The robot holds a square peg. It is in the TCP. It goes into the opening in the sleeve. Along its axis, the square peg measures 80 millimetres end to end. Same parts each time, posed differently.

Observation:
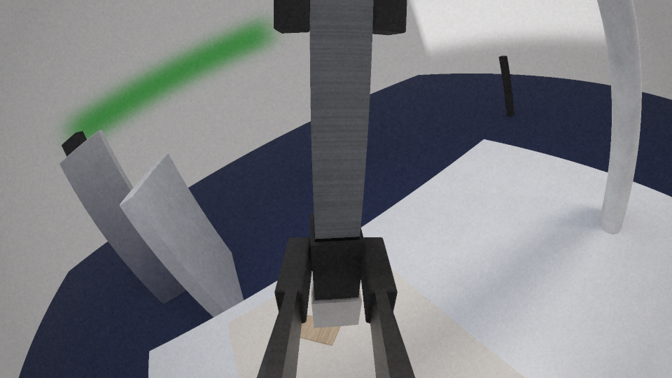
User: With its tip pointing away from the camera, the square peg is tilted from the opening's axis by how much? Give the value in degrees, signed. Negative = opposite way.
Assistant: 0
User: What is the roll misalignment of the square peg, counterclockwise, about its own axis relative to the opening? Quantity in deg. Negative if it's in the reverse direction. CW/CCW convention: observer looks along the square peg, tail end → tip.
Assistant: 0
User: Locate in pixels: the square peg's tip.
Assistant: (335, 223)
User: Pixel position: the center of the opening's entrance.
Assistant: (335, 226)
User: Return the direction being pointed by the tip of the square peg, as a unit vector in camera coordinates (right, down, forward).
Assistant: [-0.01, 0.86, 0.51]

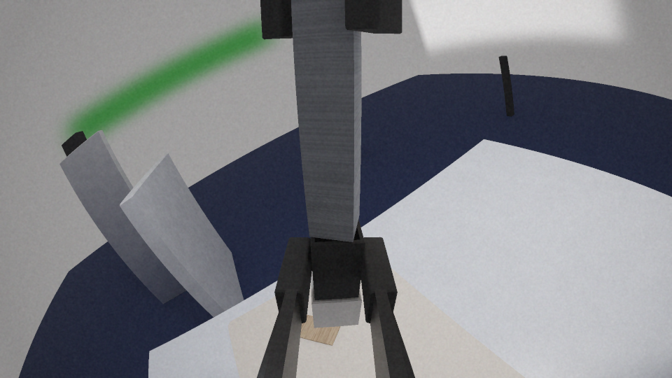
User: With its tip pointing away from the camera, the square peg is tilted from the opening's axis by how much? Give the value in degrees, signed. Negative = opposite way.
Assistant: 0
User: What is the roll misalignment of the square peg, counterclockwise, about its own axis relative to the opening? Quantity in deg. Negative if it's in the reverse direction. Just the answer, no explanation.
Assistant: -17
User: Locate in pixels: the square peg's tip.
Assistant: (335, 225)
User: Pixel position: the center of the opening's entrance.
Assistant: (335, 226)
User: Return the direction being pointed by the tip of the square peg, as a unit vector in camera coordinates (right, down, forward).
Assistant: [0.02, 0.86, 0.51]

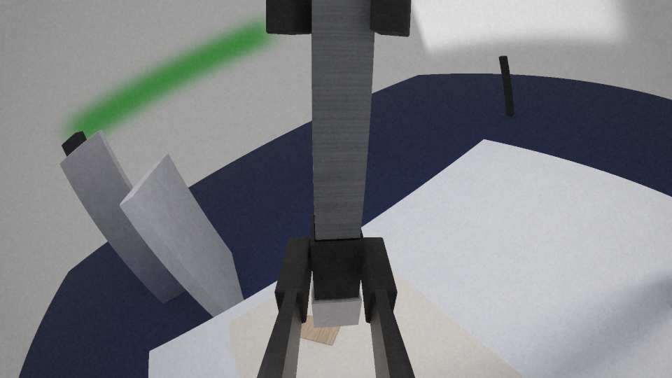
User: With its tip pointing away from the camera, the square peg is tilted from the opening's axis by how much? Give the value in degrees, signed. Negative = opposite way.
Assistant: 0
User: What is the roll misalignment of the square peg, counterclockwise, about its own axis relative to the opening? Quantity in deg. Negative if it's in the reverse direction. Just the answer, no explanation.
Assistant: 0
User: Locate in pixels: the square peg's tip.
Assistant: (336, 224)
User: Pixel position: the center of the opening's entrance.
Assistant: (335, 226)
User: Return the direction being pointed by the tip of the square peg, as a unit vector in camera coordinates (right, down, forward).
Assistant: [-0.02, 0.86, 0.51]

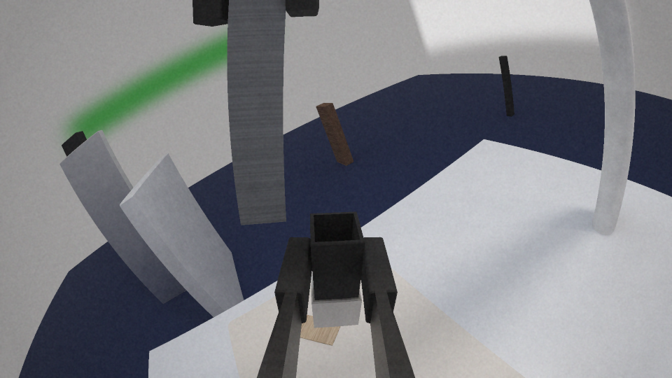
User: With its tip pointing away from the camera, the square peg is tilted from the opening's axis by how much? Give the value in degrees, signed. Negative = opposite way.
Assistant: -4
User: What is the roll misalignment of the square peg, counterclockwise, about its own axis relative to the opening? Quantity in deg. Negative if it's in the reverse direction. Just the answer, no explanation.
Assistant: 10
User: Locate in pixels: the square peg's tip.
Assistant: (263, 211)
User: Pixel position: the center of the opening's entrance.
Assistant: (335, 226)
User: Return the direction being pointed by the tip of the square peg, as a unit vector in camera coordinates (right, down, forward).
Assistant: [-0.05, 0.90, 0.44]
